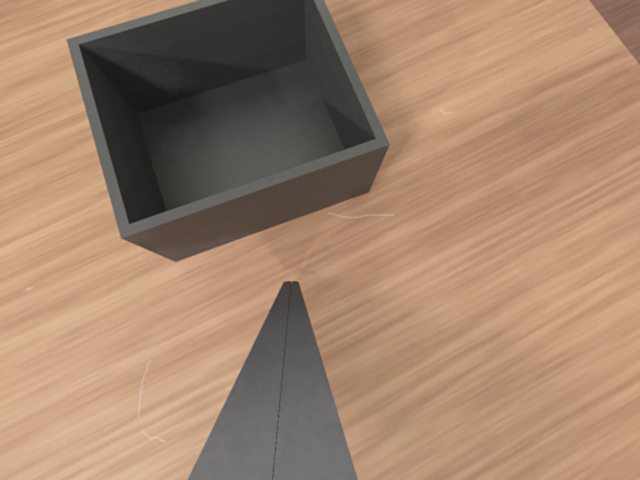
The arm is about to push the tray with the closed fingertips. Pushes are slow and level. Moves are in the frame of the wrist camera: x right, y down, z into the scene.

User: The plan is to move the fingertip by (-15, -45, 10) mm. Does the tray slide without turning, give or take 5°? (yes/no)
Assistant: yes

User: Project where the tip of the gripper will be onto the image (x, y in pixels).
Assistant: (262, 192)

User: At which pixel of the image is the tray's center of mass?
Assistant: (239, 132)

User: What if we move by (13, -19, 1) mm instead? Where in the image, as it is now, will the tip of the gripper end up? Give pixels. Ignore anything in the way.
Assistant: (320, 245)

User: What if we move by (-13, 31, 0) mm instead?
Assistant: (262, 351)

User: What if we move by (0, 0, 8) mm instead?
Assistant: (292, 283)
